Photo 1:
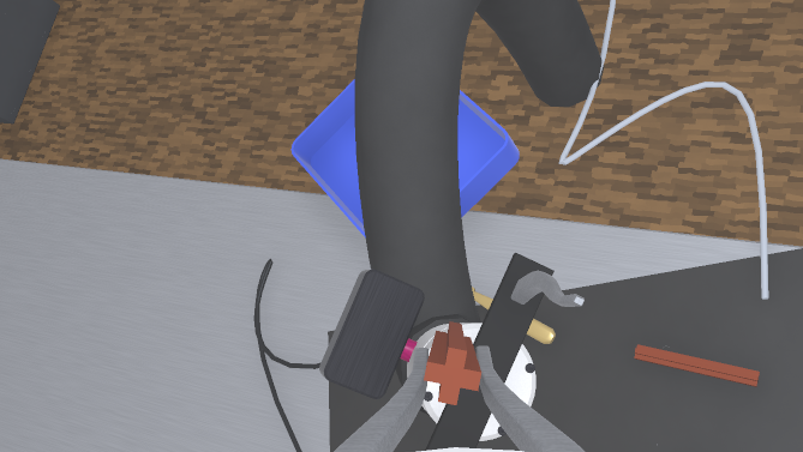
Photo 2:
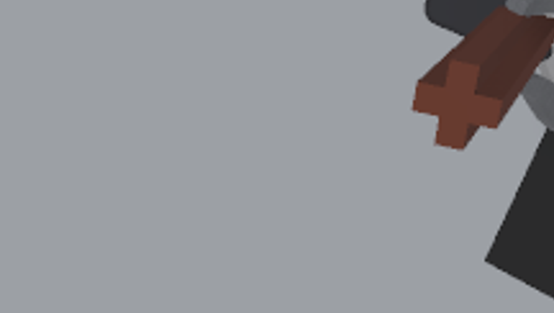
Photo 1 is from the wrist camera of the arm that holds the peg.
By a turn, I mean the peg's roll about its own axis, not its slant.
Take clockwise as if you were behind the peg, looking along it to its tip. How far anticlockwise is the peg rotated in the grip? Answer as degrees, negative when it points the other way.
-13
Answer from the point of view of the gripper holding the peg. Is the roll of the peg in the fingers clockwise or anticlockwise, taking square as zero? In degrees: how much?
Clockwise, 13°
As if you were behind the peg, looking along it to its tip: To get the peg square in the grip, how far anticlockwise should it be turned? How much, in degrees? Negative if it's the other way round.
13
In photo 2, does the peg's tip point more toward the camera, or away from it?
Toward
